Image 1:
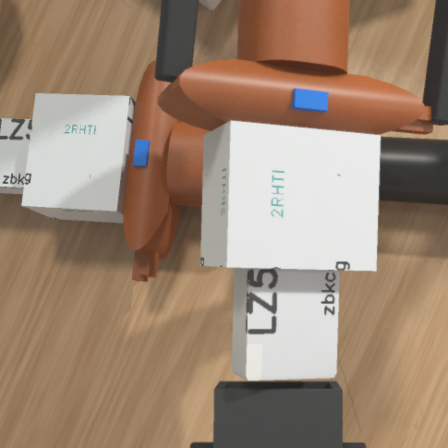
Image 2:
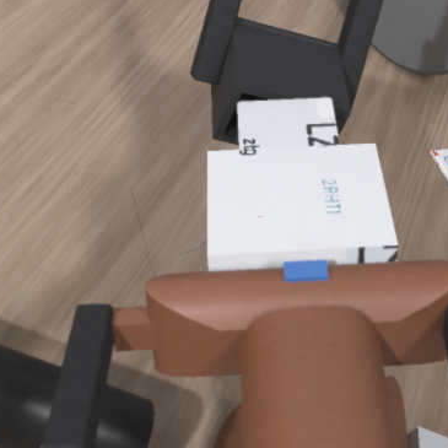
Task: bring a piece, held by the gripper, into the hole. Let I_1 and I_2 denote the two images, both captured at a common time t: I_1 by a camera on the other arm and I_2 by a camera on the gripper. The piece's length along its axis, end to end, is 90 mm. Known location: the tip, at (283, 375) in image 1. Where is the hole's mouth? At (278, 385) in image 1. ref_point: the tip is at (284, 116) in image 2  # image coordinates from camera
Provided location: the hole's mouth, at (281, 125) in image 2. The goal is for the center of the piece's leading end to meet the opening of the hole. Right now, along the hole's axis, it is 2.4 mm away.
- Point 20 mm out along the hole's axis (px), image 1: (278, 292)
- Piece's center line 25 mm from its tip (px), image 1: (287, 256)
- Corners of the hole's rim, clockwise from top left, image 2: (241, 92), (340, 116), (319, 157), (223, 134)
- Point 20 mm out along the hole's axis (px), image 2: (288, 189)
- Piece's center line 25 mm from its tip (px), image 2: (292, 193)
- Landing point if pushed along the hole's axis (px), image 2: (283, 109)
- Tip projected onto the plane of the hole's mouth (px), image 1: (283, 387)
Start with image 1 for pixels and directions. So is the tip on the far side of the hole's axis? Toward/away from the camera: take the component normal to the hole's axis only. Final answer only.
No
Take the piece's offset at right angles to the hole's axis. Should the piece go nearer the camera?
No
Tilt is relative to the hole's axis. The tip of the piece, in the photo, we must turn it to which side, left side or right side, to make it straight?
right
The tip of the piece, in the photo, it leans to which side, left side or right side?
left
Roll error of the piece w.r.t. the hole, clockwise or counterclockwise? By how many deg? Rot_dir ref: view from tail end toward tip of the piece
21° counterclockwise
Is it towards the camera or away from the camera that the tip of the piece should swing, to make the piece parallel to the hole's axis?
Towards
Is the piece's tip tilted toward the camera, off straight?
No.
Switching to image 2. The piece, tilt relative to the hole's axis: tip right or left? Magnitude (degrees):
0°
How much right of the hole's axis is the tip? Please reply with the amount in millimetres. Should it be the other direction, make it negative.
0.9
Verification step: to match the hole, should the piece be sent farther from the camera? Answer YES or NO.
YES
